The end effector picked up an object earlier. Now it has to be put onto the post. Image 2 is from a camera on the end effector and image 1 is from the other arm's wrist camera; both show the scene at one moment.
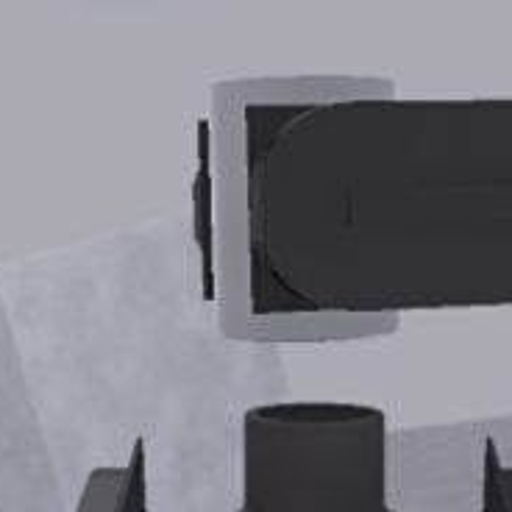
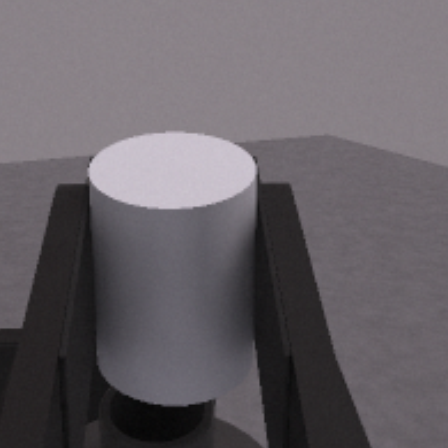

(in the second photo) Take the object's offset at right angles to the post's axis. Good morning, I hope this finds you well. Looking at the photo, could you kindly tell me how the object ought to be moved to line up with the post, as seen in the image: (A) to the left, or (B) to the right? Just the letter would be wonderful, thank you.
A
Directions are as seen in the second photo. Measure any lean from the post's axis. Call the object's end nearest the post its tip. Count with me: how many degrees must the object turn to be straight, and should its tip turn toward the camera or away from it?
2 degrees, away from the camera.
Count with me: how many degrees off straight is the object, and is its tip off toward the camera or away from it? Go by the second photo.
2 degrees, toward the camera.
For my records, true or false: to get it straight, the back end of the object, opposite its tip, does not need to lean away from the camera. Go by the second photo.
True
